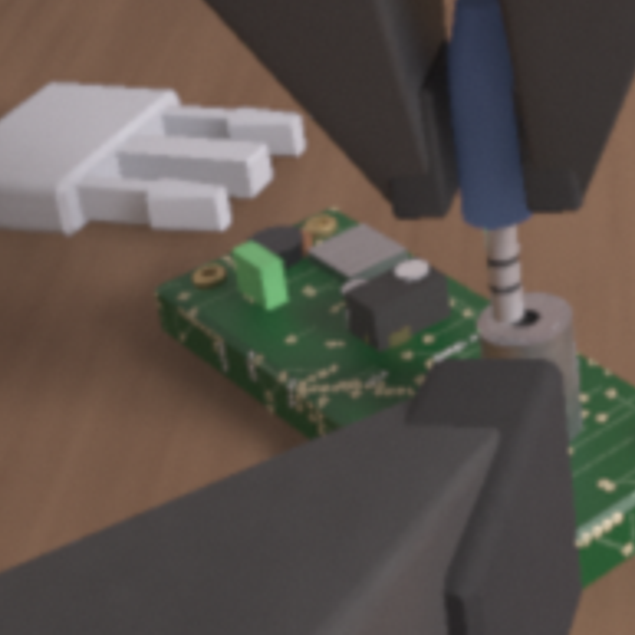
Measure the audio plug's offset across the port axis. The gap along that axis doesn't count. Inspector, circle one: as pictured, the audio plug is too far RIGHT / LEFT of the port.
Left
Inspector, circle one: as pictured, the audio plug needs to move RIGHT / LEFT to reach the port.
Right
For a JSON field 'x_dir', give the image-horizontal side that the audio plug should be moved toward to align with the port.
right
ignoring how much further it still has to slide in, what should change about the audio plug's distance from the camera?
make it farther
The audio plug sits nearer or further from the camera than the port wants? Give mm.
Nearer, 1.7 mm.
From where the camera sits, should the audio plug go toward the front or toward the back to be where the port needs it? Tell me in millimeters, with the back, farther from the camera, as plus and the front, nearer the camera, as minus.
+1.7 mm
